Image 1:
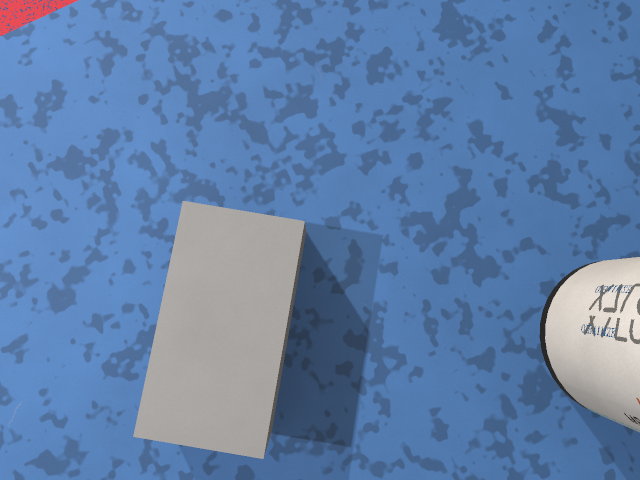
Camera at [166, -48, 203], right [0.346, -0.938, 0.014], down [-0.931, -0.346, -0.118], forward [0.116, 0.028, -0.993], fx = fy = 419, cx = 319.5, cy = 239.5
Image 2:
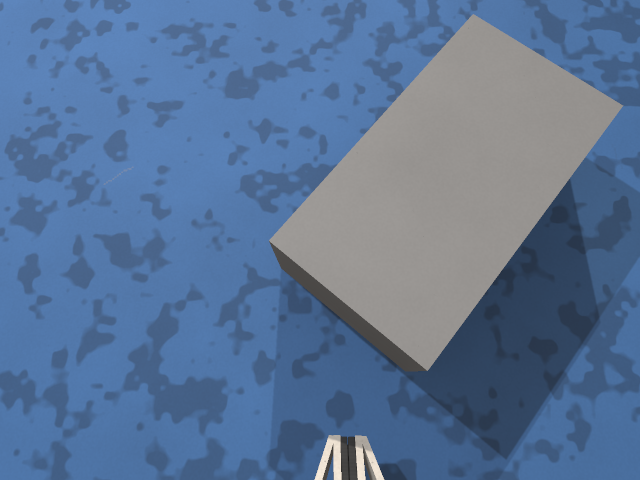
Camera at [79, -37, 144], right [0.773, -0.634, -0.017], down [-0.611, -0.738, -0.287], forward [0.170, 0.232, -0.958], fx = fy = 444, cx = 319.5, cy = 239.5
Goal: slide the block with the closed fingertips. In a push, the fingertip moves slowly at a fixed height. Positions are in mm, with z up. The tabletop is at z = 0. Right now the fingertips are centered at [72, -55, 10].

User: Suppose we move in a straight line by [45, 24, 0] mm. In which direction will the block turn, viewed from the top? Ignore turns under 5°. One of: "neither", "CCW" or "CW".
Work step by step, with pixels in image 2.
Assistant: The push goes from [347, 441] to [408, 274].
In image 2, it goes mostly up.
The center of mass is at [439, 193]. Projected to the push's height, it's at [434, 200].
The push's line passes through the center of mass.
Pushing up, through the center of mass, slides it with almost no turn.
Answer: neither

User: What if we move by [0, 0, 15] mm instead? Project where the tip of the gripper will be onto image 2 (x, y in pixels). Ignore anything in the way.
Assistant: [350, 450]

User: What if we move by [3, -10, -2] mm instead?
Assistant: [377, 462]
